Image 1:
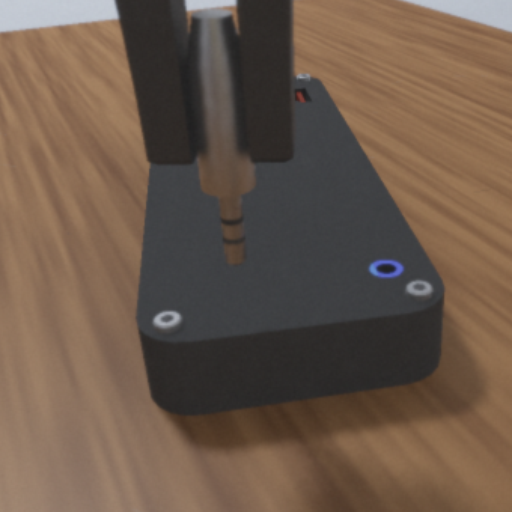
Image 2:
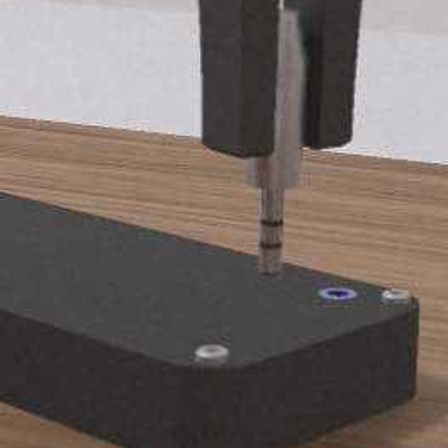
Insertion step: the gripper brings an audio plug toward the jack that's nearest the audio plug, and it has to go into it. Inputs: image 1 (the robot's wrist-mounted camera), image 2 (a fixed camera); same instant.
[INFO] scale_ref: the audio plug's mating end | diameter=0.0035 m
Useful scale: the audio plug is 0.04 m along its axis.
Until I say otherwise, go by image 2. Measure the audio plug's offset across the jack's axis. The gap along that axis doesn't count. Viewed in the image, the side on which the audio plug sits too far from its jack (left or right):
Left
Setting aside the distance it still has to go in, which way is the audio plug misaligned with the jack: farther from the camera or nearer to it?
Nearer
